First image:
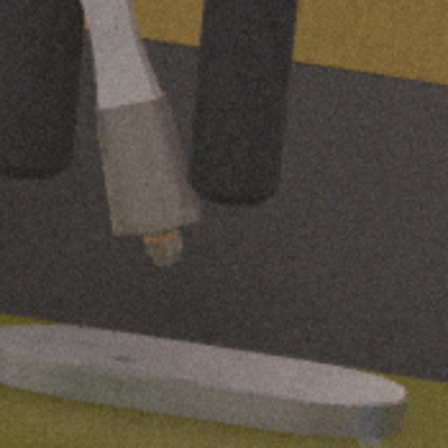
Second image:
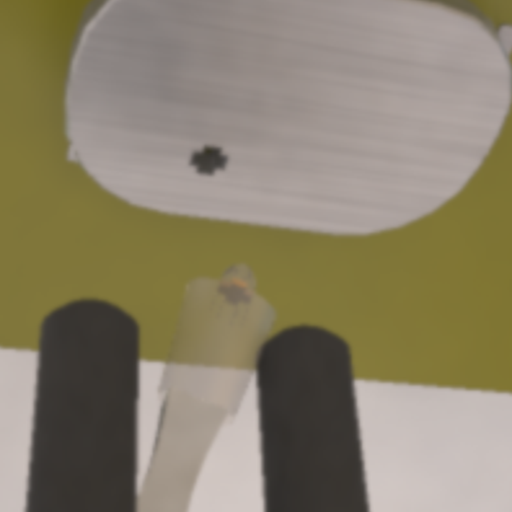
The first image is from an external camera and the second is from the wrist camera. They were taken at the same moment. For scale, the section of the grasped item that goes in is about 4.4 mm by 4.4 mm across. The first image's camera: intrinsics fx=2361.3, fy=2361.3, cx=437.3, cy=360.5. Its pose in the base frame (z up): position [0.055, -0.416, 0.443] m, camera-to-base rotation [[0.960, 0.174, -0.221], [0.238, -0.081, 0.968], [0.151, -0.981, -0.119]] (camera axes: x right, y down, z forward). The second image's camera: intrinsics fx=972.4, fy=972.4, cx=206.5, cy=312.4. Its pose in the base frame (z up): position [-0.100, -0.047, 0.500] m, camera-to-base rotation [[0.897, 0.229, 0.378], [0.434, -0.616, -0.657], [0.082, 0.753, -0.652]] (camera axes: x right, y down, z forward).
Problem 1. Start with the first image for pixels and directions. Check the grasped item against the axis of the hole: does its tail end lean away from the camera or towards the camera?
Towards
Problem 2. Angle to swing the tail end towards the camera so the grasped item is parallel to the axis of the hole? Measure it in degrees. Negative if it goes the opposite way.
-7
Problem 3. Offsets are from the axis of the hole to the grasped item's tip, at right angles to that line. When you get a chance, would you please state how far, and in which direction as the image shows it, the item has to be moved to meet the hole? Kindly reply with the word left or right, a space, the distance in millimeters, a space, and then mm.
left 4 mm
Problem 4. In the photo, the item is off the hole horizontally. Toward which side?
The right side
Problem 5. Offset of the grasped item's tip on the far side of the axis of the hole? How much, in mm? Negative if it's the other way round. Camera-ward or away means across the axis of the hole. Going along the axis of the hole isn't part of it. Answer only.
-6
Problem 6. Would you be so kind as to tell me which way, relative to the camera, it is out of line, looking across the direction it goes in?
Toward the camera
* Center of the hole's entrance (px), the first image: [124, 359]
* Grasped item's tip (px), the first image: [167, 263]
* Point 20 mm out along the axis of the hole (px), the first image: [144, 211]
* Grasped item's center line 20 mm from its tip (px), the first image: [133, 114]
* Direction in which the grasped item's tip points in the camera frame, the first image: [0.19, 0.95, 0.27]
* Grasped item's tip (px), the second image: [242, 269]
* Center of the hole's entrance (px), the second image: [208, 160]
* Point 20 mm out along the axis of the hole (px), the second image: [222, 268]
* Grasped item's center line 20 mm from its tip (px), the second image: [199, 395]
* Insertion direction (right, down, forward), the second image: [-0.08, -0.75, 0.65]
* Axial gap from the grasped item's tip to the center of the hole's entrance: 14 mm
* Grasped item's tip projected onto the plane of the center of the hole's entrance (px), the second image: [232, 196]
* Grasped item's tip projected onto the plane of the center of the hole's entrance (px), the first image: [153, 369]
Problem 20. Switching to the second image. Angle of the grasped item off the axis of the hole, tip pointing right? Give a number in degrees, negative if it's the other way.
21
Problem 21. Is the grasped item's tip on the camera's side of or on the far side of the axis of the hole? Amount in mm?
7 mm to the far side
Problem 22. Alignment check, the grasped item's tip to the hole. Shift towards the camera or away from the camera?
Towards
